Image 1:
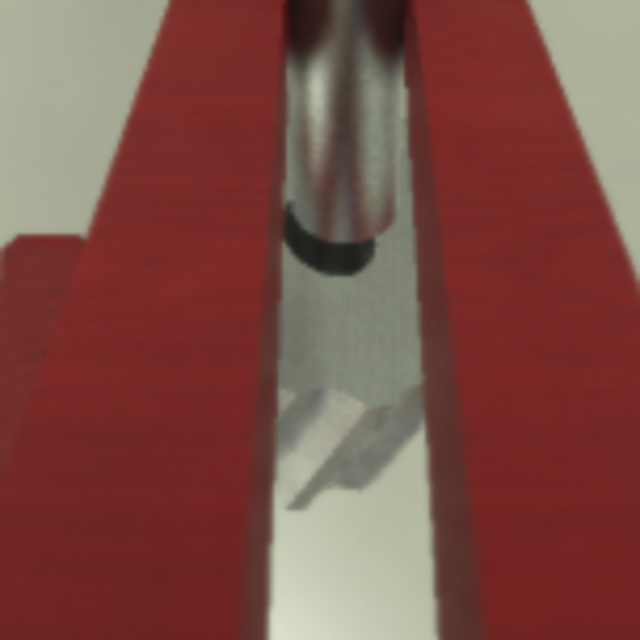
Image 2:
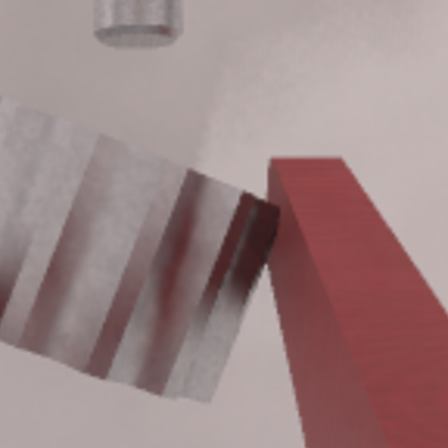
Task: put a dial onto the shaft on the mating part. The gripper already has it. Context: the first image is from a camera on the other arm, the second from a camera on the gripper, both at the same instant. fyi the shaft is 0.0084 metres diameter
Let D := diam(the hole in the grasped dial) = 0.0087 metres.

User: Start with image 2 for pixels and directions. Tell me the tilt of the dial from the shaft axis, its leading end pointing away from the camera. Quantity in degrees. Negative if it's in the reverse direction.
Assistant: -5.3
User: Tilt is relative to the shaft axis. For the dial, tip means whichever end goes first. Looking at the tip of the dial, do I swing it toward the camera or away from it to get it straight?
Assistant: Away
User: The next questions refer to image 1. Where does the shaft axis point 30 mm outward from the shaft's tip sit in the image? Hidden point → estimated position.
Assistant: (344, 434)
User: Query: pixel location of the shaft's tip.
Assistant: (345, 210)
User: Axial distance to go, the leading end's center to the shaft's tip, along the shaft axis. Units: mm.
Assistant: 9 mm
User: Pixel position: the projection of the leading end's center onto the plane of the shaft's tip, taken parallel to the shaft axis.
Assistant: (328, 158)
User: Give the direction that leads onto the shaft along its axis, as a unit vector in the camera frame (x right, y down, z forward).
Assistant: [0.00, -0.81, -0.58]
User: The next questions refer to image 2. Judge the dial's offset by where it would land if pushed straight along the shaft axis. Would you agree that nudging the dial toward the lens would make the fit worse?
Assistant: No
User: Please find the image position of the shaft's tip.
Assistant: (138, 41)
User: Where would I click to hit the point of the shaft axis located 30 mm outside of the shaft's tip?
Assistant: (141, 367)
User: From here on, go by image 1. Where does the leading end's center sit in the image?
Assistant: (328, 233)
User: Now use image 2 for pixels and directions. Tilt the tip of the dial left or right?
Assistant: Left
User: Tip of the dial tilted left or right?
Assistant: Right
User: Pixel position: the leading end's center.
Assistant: (122, 147)
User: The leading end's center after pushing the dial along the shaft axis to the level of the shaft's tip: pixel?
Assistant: (121, 53)
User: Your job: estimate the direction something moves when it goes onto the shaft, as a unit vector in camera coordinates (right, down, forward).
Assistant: [-0.01, -0.99, 0.15]
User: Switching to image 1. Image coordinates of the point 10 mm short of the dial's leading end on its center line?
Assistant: (287, 295)
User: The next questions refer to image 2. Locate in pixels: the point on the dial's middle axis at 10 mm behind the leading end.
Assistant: (84, 244)
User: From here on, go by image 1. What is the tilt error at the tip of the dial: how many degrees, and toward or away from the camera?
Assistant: 6.1° toward the camera
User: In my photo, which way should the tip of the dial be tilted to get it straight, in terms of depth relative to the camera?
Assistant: Away from the camera
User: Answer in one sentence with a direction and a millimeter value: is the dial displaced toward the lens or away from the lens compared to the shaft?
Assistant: It is displaced 6 mm away from the lens.
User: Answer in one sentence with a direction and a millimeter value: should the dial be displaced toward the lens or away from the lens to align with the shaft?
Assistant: It should be displaced 6 mm toward the lens.
